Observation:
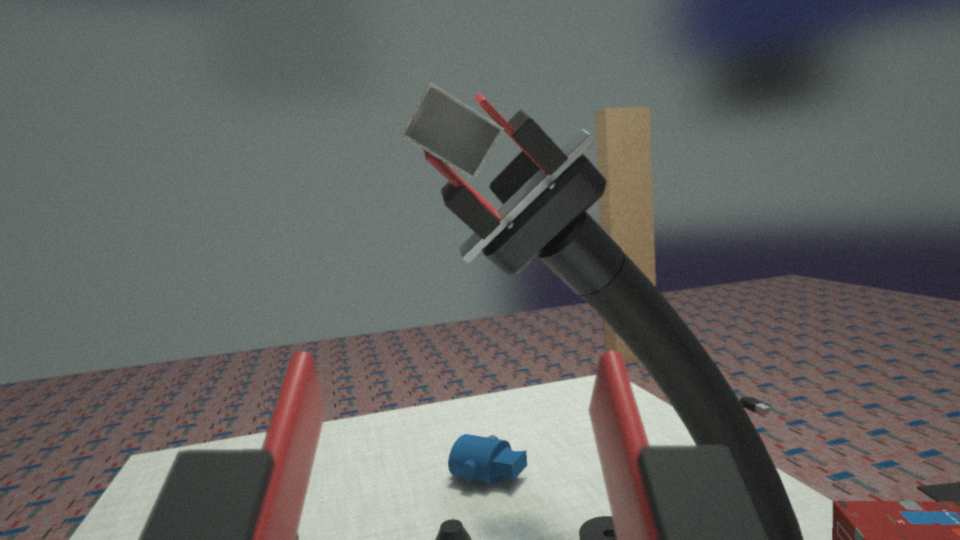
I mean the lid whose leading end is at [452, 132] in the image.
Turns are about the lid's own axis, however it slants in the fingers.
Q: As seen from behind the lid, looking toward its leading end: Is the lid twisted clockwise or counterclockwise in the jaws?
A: Clockwise
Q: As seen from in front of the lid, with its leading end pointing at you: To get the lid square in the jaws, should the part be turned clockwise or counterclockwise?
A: Clockwise
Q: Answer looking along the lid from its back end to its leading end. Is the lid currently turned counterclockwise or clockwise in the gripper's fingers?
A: Clockwise
